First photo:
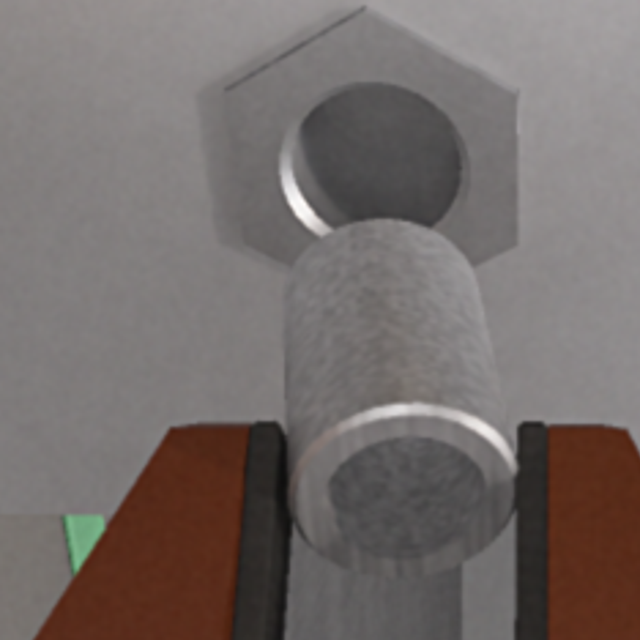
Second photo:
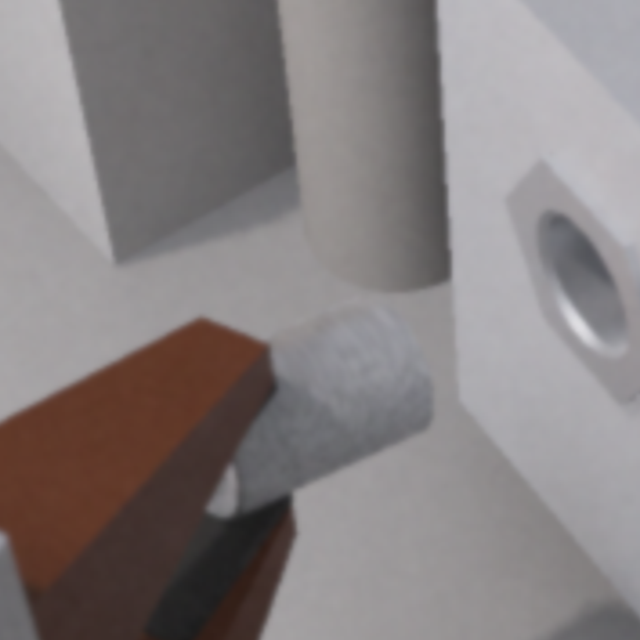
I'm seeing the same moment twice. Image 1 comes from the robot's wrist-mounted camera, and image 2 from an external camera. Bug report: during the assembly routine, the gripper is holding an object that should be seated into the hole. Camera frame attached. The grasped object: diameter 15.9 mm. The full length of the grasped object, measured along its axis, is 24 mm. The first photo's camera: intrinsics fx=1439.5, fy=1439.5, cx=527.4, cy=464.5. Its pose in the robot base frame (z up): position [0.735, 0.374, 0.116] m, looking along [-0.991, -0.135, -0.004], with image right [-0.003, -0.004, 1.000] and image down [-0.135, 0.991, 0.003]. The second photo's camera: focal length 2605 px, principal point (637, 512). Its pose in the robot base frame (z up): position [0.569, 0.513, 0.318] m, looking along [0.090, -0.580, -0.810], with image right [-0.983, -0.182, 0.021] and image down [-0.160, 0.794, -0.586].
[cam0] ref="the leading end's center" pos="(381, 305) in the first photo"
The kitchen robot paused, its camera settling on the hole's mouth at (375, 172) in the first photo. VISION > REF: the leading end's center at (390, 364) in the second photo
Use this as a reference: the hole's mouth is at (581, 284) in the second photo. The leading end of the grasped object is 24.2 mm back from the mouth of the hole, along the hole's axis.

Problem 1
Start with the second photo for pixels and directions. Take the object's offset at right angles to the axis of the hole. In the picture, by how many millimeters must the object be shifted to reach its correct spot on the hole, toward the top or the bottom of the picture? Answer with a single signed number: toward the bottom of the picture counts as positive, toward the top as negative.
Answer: +2 mm

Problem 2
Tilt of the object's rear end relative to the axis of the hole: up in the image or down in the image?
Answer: Up

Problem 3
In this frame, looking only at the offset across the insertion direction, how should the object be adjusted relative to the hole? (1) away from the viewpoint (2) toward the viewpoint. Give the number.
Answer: 1

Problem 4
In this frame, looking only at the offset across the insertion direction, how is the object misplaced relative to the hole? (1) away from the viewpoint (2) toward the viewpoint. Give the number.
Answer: 2

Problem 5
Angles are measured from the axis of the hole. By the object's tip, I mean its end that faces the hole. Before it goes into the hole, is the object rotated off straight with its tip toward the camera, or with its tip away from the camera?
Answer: It's rotated with its tip away from the camera.

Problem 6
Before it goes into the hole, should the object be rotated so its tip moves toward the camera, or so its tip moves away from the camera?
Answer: It should be rotated so its tip moves toward the camera.
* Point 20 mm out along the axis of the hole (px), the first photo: (354, 281)
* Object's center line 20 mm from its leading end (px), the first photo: (401, 464)
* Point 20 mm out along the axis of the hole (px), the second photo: (427, 364)
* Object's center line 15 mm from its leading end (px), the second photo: (270, 417)
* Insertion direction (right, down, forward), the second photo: [0.82, -0.45, 0.35]
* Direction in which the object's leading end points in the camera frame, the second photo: [0.78, -0.39, 0.49]
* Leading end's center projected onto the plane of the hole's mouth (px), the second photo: (580, 267)
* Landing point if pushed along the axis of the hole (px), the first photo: (403, 169)
